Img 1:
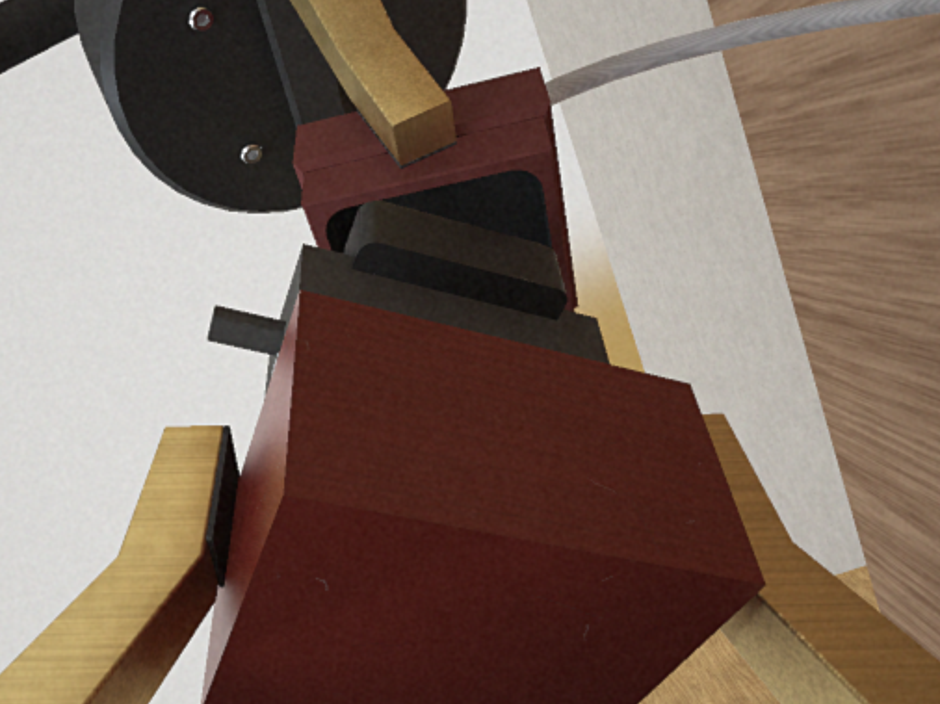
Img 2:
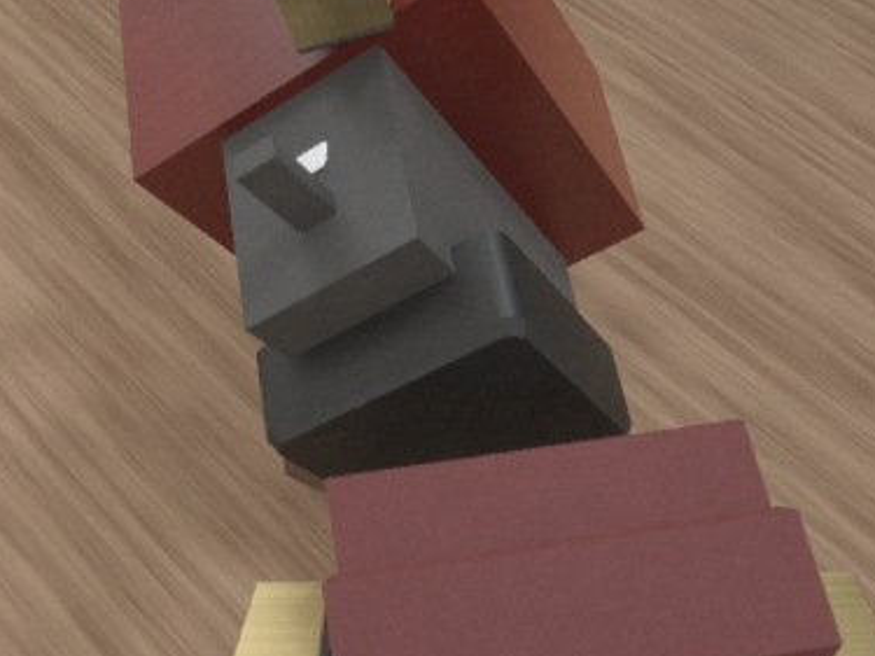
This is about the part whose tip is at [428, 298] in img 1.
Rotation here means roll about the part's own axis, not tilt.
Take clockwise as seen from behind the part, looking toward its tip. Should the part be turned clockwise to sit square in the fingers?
no
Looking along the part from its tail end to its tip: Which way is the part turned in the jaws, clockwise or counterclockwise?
clockwise
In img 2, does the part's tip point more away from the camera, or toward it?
toward
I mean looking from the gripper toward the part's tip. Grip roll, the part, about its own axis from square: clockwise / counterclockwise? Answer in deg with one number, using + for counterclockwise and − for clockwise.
-19
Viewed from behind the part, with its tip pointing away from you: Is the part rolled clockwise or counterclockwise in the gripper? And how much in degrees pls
clockwise, 19°
